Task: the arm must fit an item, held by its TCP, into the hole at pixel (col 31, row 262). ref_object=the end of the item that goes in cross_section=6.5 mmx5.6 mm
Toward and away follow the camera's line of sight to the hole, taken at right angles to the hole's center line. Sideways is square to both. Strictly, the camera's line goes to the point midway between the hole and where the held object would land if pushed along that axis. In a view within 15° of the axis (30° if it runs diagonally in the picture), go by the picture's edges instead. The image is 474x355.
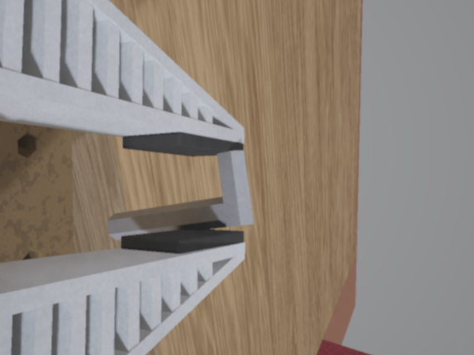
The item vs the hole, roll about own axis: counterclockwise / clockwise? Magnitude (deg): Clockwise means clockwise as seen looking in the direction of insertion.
Clockwise, 13°
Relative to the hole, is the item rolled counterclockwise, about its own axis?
No
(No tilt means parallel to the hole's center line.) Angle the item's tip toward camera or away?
toward
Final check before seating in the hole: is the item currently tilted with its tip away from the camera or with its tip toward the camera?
It is tilted with its tip 9° away from the camera.
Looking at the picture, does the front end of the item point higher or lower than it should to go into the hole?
lower
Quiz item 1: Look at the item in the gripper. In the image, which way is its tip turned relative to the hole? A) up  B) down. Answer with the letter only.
B
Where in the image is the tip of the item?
(113, 227)
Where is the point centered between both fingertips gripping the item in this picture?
(217, 192)
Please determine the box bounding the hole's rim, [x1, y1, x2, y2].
[22, 251, 39, 274]
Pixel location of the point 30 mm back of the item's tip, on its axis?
(218, 212)
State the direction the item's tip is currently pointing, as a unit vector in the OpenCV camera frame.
[-0.83, 0.19, 0.53]
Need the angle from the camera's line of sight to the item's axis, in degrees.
48°
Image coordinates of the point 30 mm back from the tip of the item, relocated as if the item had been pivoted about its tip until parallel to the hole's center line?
(222, 254)
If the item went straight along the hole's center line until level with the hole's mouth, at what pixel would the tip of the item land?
(40, 208)
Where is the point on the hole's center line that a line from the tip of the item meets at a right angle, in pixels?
(104, 287)
